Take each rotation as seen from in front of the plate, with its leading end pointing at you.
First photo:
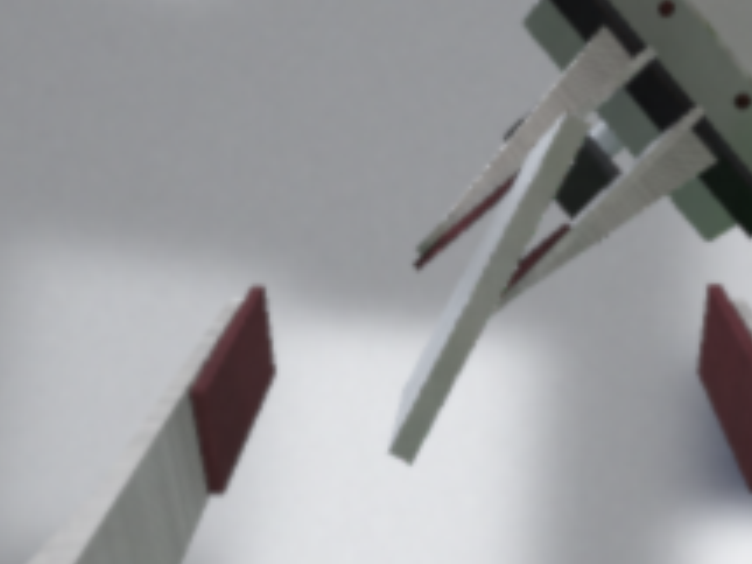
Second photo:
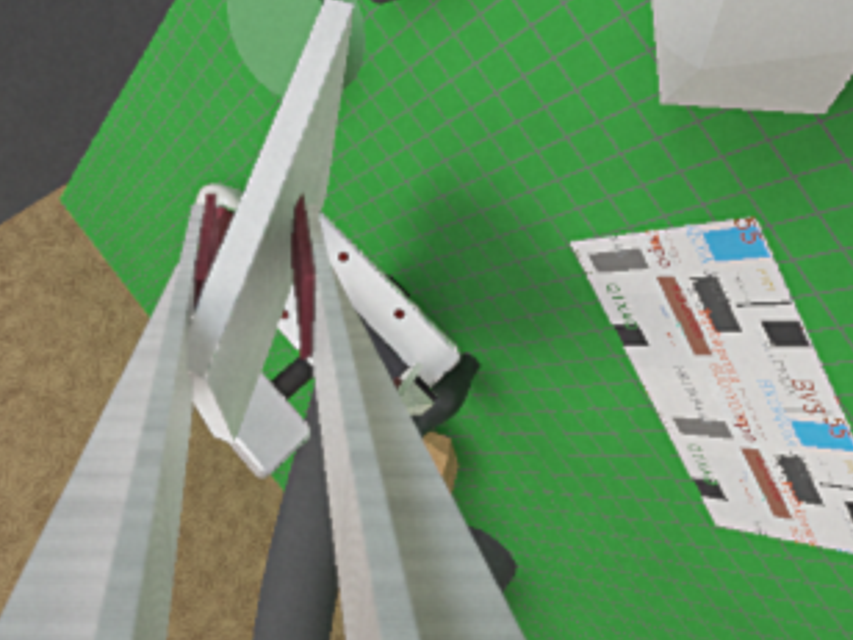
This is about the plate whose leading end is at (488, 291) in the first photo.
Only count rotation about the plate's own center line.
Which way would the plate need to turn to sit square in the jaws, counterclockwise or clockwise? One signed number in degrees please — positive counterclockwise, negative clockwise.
-21
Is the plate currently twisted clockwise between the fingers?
no
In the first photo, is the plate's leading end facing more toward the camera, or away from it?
toward
